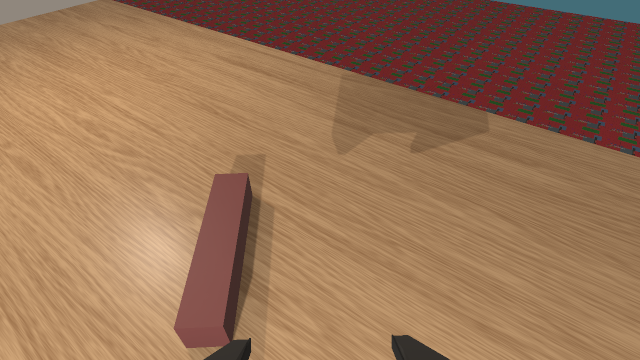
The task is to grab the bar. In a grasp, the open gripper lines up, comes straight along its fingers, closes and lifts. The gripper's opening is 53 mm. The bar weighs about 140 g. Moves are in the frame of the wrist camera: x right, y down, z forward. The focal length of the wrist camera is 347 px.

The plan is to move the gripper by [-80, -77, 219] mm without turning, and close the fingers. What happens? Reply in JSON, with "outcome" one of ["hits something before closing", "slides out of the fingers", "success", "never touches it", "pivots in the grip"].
{"outcome": "never touches it"}
